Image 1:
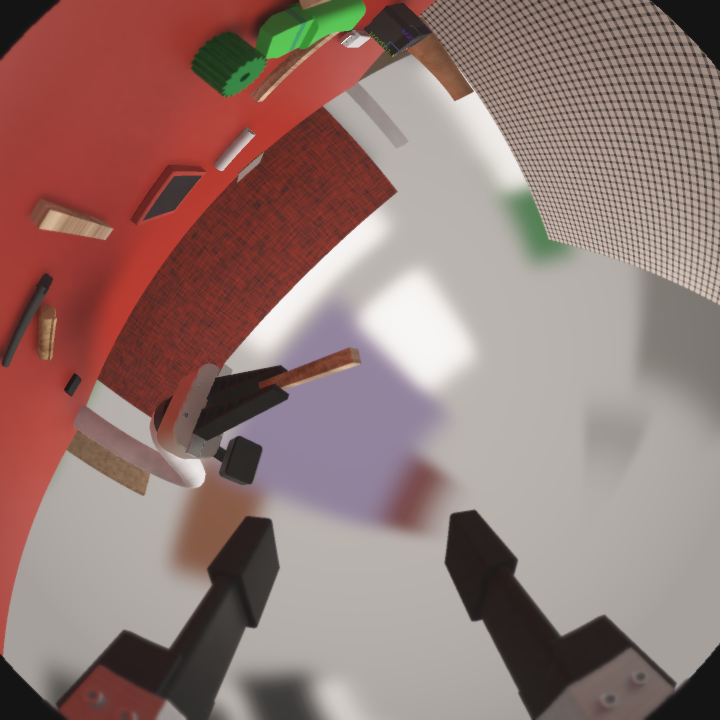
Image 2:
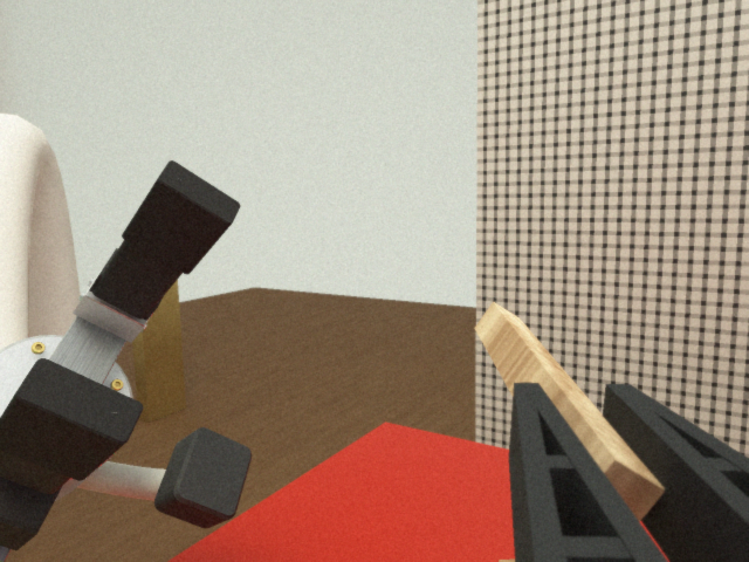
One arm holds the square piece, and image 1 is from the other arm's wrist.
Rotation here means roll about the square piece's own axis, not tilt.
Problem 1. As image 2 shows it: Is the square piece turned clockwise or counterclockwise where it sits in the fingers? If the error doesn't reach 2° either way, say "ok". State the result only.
Clockwise
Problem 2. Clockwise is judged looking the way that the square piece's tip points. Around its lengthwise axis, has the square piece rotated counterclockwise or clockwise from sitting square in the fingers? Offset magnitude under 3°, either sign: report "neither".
Clockwise
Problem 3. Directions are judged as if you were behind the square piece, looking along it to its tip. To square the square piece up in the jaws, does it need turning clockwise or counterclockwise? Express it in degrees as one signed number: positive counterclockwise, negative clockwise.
32
